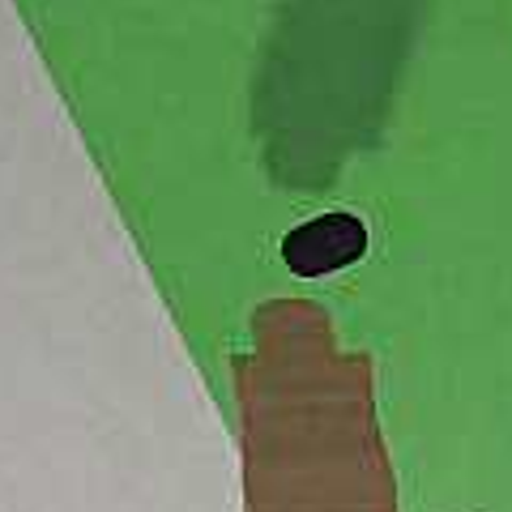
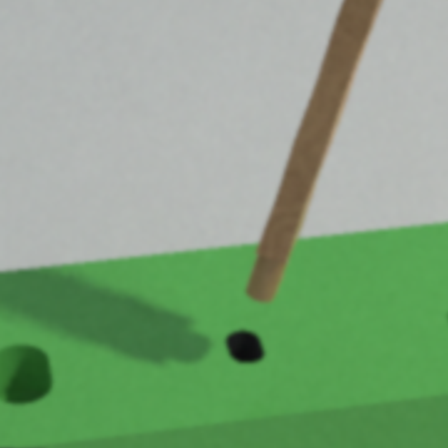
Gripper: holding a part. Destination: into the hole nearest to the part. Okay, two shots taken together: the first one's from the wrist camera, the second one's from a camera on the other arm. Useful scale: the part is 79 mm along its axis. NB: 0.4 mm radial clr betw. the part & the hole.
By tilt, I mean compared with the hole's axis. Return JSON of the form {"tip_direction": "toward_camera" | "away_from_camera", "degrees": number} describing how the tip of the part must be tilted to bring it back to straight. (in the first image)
{"tip_direction": "away_from_camera", "degrees": 13}

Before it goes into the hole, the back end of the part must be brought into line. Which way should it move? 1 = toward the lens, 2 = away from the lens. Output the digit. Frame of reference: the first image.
1

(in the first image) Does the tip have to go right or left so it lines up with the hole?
right

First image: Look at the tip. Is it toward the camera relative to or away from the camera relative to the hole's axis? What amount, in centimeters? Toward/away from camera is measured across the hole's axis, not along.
away, 0.3 cm

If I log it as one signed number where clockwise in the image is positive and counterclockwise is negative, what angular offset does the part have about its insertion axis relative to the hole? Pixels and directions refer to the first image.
26°

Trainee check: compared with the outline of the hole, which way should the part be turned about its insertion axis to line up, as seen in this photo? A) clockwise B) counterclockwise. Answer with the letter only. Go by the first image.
B

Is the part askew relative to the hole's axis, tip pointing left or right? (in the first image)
left

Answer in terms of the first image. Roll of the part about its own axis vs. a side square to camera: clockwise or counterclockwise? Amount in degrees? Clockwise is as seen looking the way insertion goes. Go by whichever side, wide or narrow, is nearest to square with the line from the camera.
clockwise, 9°
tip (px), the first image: (289, 318)
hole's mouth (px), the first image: (324, 244)
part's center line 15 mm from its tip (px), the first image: (308, 435)
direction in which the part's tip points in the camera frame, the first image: [-0.13, -0.67, 0.73]
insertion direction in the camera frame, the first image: [0.01, -0.47, 0.88]
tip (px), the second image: (261, 290)
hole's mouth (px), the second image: (244, 346)
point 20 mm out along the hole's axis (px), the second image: (246, 219)
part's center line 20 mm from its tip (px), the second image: (309, 154)
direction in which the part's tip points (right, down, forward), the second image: [-0.27, 0.87, 0.41]
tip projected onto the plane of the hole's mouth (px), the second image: (260, 359)
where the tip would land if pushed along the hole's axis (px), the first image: (298, 273)

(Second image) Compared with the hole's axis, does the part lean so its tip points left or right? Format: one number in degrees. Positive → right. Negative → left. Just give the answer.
-16
